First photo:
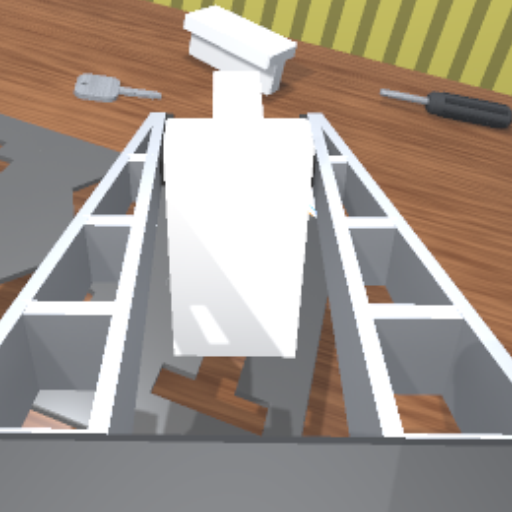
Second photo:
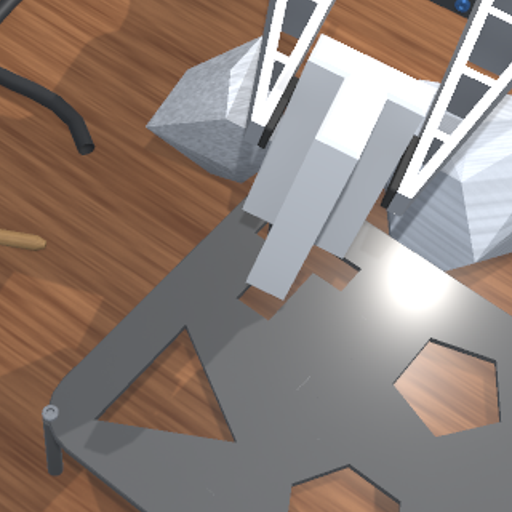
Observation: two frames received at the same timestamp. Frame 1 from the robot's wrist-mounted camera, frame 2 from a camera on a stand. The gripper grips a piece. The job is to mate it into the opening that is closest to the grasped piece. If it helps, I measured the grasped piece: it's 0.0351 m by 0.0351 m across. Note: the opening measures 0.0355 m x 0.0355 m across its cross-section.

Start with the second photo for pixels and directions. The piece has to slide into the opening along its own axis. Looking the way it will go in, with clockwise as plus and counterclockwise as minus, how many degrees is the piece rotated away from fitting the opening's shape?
-16°
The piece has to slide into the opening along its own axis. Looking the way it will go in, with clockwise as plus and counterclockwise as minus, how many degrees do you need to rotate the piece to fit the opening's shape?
+16°
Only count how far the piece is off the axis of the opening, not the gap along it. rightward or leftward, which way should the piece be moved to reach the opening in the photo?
rightward
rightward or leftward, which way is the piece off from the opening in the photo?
leftward
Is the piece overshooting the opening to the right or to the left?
left
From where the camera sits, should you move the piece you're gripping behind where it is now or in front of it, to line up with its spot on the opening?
Behind
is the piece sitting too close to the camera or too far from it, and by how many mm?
too close to the camera, 5 mm
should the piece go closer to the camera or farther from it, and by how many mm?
farther from the camera, 5 mm
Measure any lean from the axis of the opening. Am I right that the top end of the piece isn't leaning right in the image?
No
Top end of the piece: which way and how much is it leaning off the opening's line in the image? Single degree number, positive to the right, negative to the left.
10°
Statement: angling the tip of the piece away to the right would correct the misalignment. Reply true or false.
true
